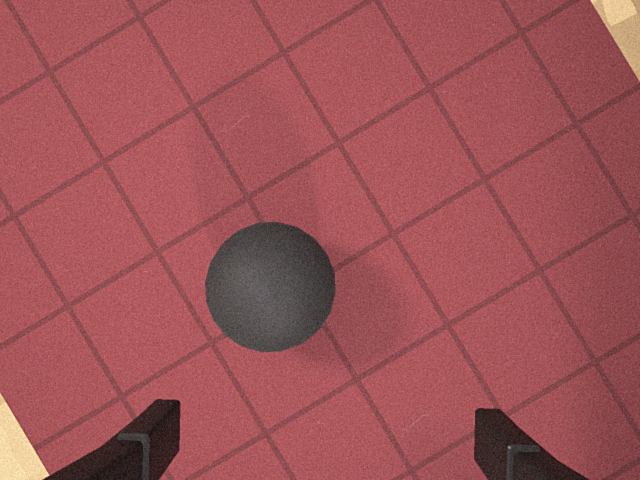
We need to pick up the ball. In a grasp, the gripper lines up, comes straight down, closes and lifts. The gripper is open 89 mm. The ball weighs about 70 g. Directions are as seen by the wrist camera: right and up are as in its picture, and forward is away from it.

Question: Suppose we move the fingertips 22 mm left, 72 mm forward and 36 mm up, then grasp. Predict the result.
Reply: It's held firmly, and lifts cleanly.
